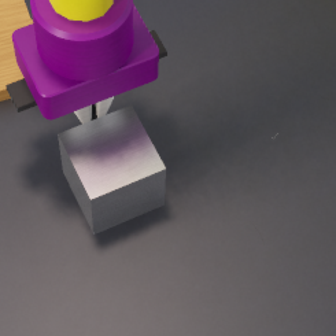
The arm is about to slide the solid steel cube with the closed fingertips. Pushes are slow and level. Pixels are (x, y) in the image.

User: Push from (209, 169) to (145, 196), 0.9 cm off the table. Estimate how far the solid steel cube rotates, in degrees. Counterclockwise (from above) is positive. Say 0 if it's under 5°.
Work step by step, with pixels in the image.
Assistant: In the image, it goes mostly left.
The center of mass is at (112, 170). Projected to the push's height, it's at (113, 182).
The push's line passes below the center of mass.
Pushing left, below the center of mass, turns it clockwise.
Answer: -22
